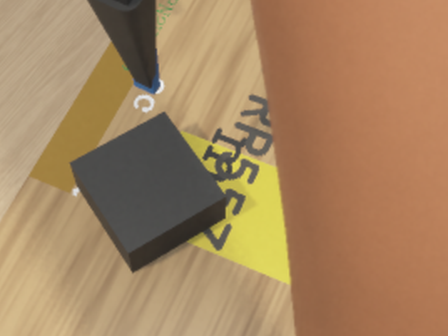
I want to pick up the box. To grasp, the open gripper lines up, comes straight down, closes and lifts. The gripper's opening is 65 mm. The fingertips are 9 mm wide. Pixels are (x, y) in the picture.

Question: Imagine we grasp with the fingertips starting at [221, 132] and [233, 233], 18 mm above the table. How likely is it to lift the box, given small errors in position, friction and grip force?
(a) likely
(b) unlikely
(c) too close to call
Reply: b
